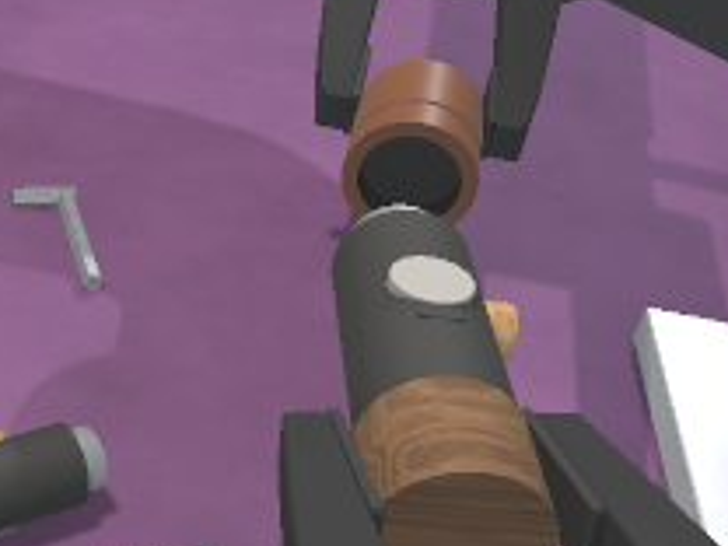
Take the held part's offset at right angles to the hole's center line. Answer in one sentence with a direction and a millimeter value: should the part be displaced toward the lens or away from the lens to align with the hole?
It should be displaced 4 mm away from the lens.
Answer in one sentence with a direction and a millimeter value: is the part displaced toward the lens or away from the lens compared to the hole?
It is displaced 4 mm toward the lens.
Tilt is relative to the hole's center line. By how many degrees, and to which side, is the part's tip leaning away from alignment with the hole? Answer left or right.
11.4 degrees, left
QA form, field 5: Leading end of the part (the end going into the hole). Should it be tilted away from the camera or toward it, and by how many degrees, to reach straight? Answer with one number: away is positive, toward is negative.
-2.7°
